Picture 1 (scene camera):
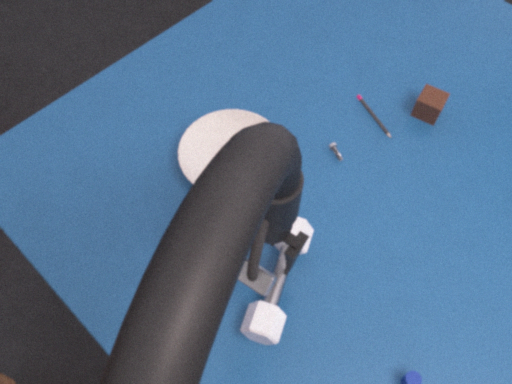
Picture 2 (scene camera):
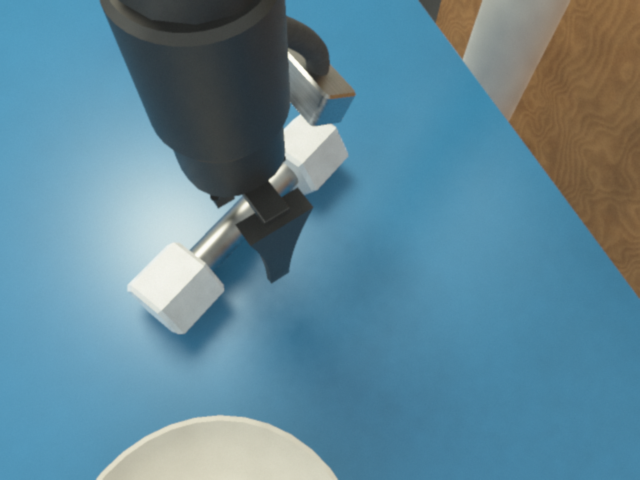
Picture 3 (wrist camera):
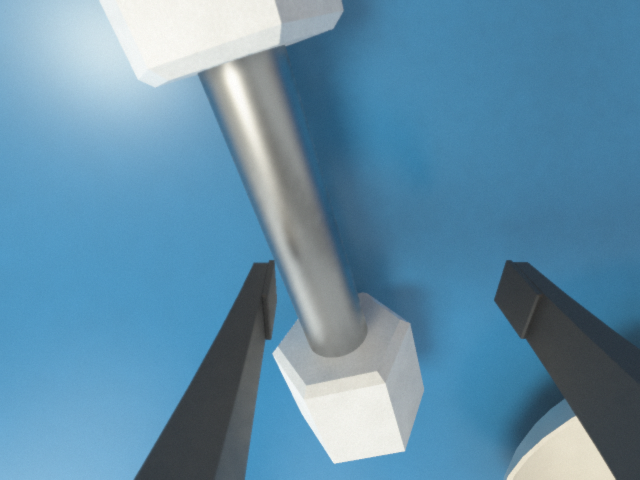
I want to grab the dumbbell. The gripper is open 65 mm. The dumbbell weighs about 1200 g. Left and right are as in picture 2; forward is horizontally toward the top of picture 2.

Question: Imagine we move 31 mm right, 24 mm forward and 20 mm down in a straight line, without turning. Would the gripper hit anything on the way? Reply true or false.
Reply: true
